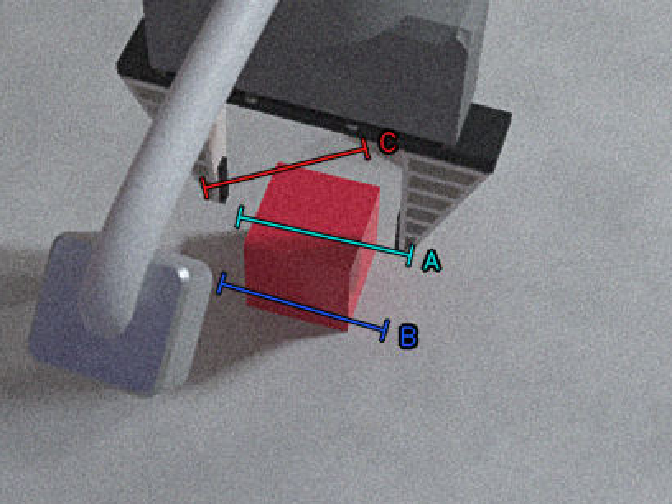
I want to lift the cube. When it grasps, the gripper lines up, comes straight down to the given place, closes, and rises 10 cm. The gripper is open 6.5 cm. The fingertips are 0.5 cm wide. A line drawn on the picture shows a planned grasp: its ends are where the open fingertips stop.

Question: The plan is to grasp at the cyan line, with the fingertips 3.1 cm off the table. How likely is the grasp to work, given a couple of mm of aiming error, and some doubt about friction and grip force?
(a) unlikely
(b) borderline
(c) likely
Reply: c
